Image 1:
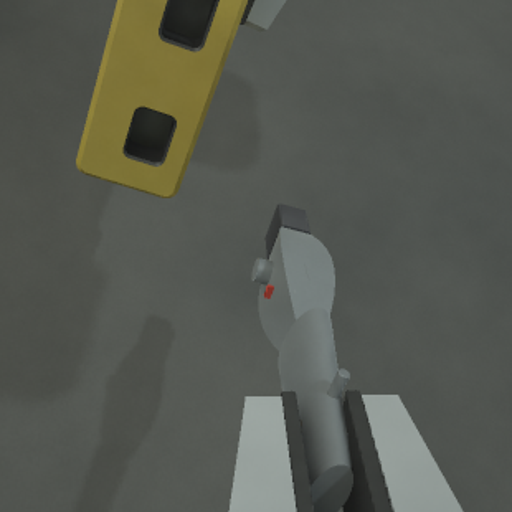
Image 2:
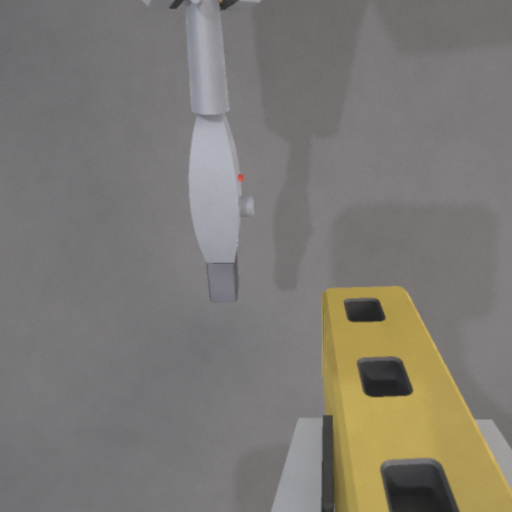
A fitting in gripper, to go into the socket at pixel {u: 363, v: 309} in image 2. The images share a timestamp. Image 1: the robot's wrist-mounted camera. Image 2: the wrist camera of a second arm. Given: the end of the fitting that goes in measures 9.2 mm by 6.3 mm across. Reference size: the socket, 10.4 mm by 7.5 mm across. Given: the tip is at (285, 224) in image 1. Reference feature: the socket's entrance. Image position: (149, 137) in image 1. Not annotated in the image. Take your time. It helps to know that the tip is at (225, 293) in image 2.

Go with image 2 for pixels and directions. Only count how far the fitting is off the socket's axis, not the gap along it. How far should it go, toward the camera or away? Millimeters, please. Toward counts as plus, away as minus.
+10.1 mm
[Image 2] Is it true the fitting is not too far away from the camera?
No
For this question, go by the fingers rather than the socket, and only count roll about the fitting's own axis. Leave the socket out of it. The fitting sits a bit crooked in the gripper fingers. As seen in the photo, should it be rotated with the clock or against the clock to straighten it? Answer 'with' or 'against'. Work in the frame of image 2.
against
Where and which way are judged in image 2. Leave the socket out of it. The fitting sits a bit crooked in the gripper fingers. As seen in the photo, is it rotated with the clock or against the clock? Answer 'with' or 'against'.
with
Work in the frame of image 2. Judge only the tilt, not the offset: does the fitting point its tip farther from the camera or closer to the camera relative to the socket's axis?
farther
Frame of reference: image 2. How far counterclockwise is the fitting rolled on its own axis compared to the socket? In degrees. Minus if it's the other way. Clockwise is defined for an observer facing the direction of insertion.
+4
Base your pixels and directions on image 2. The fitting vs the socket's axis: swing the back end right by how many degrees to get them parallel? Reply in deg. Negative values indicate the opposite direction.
-3
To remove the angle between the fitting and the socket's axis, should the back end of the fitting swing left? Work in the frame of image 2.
yes
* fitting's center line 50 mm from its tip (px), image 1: (310, 386)
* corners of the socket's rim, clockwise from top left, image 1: (138, 107), (176, 119), (160, 165), (124, 154)
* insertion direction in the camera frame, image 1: [-0.01, -0.54, 0.84]
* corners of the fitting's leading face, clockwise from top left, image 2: (214, 284), (238, 284), (236, 302), (210, 302)
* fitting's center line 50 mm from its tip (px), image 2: (206, 54)
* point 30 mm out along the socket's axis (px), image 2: (370, 174)
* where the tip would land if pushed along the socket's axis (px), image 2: (225, 295)
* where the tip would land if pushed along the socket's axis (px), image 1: (284, 223)
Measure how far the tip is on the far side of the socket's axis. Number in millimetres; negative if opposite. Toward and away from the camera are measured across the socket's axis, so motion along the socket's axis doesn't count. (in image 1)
+20.6
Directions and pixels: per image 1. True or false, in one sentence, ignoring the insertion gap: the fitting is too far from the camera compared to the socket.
True, it is too far from the camera.
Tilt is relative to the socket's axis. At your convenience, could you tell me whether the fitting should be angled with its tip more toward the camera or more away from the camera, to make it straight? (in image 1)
Toward
